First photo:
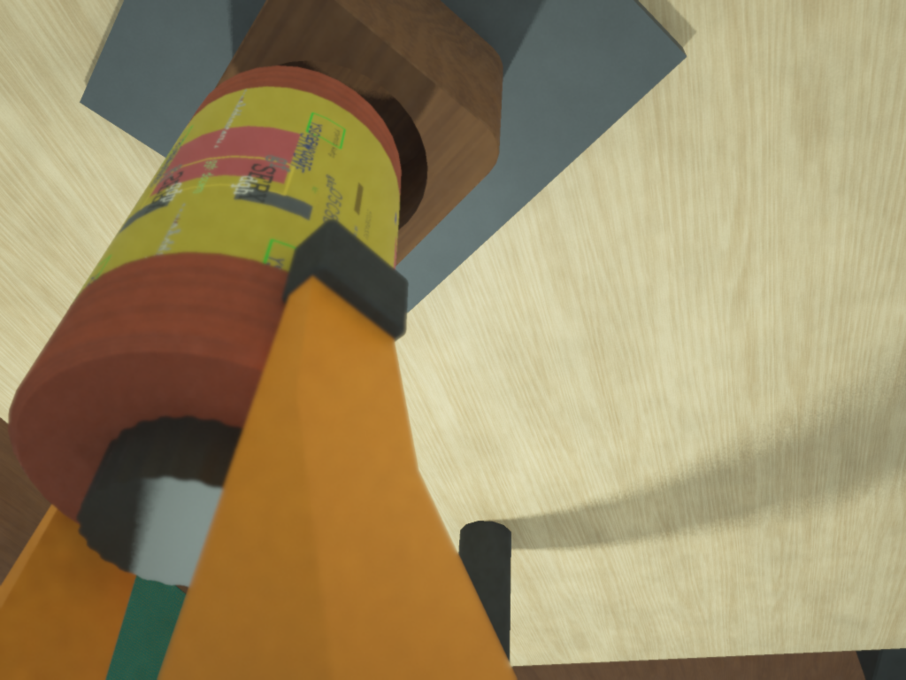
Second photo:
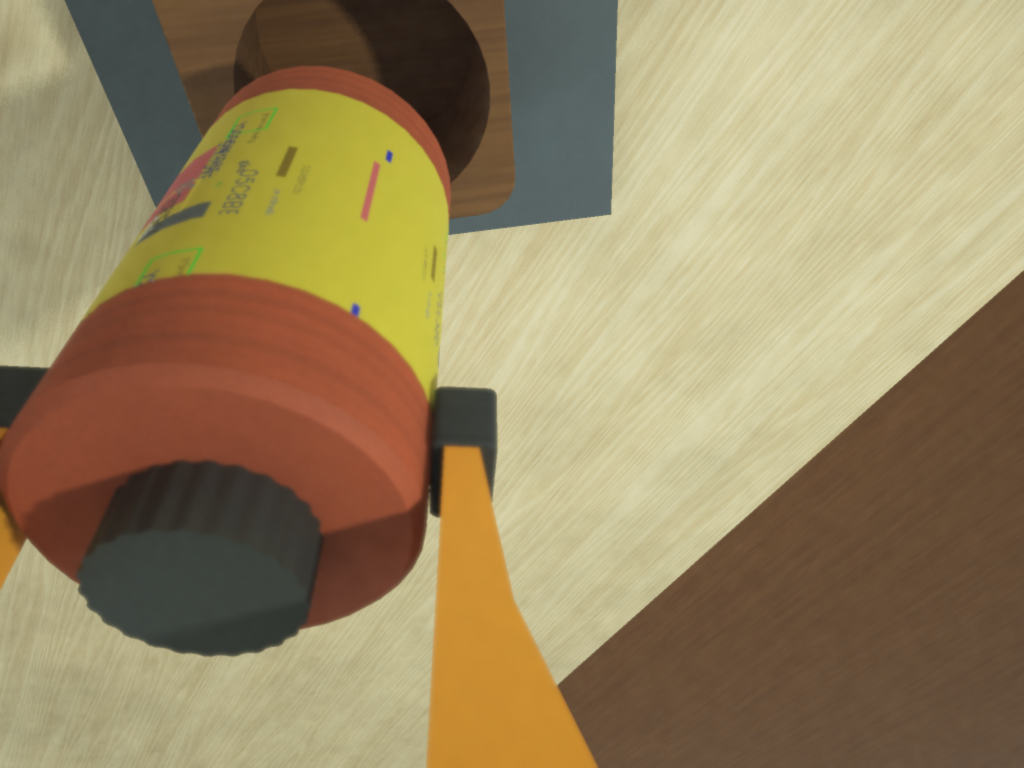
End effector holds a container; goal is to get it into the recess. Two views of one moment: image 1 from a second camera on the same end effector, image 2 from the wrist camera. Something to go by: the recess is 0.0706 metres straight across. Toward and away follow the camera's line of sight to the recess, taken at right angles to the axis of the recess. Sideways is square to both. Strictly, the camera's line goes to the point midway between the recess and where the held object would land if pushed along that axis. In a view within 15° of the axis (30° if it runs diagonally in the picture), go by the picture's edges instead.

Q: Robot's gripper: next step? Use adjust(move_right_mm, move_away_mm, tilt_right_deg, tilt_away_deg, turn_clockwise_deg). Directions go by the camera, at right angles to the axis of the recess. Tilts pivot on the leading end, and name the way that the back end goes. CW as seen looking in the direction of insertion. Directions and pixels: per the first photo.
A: adjust(7.3, 12.0, -4, 5, 0)

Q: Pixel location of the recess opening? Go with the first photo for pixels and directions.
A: x=325, y=164

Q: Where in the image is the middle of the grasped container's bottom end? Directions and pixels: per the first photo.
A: x=297, y=169

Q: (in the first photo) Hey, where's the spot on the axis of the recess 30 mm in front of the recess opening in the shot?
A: x=305, y=213

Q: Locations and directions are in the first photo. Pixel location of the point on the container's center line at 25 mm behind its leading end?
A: x=283, y=212

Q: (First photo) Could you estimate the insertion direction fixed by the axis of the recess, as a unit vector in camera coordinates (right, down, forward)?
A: [0.07, -0.69, 0.72]

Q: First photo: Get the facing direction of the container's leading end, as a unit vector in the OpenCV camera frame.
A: [-0.03, -0.66, 0.75]

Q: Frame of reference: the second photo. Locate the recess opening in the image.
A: x=365, y=100

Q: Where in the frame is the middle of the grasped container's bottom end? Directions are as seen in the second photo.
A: x=332, y=184

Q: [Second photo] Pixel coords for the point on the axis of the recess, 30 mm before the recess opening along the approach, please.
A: x=364, y=149

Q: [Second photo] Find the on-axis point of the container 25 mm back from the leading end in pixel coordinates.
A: x=316, y=233

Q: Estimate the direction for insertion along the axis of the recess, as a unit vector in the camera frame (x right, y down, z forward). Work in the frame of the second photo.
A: [-0.13, -0.68, 0.72]

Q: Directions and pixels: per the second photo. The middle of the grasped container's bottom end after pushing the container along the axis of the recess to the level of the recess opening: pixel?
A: x=336, y=136

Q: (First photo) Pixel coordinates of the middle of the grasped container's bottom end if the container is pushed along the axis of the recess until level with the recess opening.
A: x=317, y=125
